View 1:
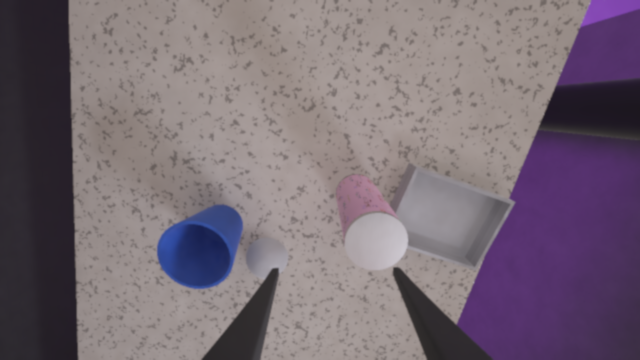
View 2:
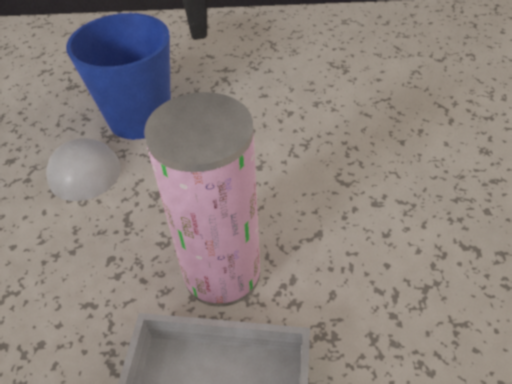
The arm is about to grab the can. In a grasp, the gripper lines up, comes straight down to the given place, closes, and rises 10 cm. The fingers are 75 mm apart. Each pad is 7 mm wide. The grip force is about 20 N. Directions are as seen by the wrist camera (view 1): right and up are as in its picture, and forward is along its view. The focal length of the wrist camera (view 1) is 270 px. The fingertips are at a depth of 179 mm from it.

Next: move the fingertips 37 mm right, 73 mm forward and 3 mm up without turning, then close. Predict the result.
It's held firmly, and lifts cleanly.
